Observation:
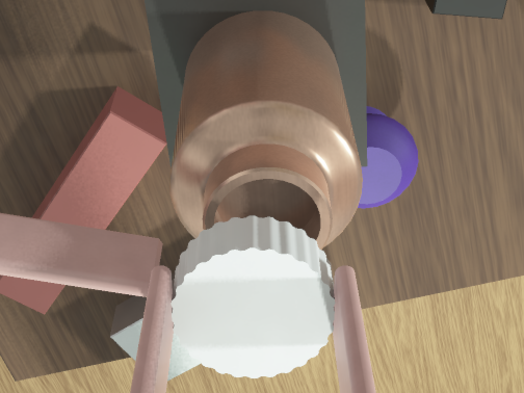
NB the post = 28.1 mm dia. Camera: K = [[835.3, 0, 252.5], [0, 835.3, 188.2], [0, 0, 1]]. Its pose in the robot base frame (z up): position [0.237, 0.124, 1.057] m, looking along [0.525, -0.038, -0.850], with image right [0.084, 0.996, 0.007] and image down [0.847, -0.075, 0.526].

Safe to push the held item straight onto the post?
Not yet. Shift the held item 0.0034 m to the right and 0.0096 m nearer to the camera. Then guide it straight on.

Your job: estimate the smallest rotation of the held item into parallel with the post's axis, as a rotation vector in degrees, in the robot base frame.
[0, 1, 0]

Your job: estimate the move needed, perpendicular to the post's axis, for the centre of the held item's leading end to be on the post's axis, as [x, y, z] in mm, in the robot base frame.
[-9.4, 3.9, 0.0]

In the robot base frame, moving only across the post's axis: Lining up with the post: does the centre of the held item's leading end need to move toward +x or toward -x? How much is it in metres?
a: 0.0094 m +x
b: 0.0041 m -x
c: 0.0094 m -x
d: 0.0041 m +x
c

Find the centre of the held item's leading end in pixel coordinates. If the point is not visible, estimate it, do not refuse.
[253, 281]

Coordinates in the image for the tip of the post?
[267, 224]

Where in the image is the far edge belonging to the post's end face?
[268, 274]

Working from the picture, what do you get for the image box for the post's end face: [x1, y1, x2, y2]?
[205, 170, 329, 274]

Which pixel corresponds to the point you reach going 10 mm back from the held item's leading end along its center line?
[253, 311]

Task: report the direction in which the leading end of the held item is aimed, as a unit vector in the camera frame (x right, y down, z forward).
[0.00, -0.51, 0.86]

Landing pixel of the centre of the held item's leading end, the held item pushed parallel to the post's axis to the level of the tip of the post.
[252, 260]
